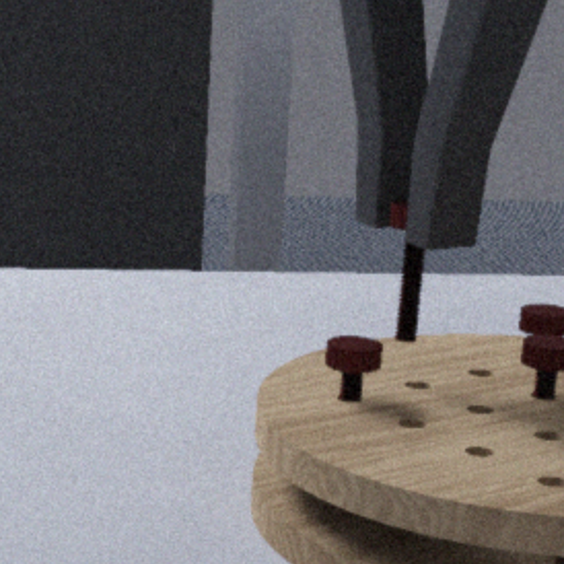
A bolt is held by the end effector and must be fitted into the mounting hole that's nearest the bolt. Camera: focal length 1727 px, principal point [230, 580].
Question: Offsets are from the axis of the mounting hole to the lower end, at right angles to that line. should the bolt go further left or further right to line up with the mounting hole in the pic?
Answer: further right

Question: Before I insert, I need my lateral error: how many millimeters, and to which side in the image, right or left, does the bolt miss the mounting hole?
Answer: 3.5 mm, left
